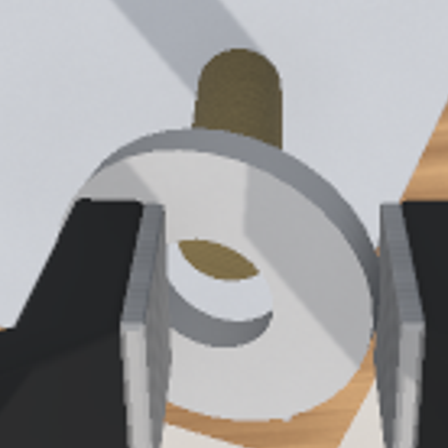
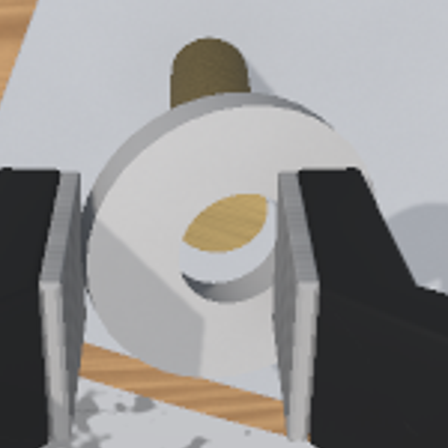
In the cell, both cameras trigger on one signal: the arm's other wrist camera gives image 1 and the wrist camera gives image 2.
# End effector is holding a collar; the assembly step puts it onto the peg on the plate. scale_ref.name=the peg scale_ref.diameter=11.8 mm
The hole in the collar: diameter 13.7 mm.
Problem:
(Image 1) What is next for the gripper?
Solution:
Swing the collar's back end 16° to the right and 6° toward the viewer, pivoting on its leading end. Move the collar 0.8 mm toward the viewer. Then push it straight on.
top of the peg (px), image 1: (230, 235)
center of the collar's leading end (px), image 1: (223, 268)
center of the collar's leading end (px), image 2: (224, 230)
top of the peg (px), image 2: (218, 211)
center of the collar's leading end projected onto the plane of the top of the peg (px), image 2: (222, 205)
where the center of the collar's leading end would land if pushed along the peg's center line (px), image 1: (225, 241)
